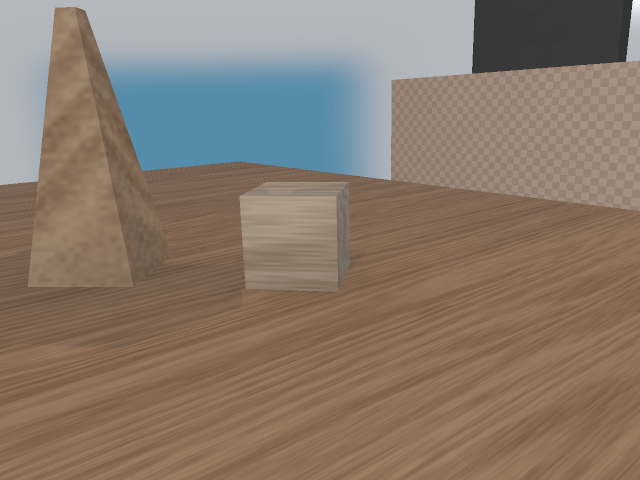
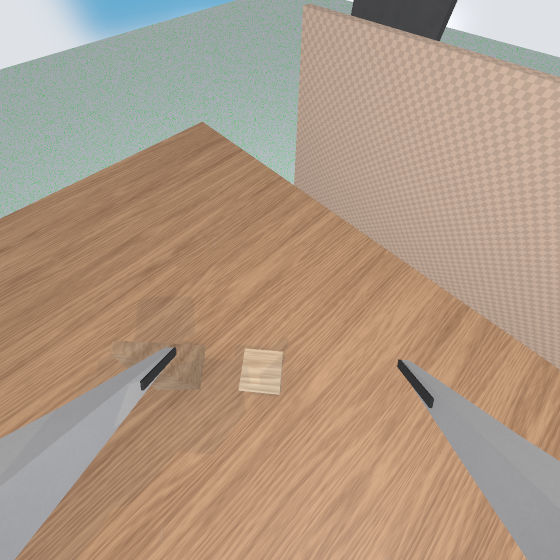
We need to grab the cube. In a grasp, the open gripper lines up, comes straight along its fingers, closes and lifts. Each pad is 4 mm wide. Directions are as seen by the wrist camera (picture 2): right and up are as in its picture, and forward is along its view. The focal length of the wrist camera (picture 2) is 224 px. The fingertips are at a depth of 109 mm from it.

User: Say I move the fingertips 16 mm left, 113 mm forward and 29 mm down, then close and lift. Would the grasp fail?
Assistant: No

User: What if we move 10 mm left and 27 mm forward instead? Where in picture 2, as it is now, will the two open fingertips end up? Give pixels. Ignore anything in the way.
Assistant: (180, 337) and (357, 346)

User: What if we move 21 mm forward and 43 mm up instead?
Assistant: (193, 265) and (377, 272)
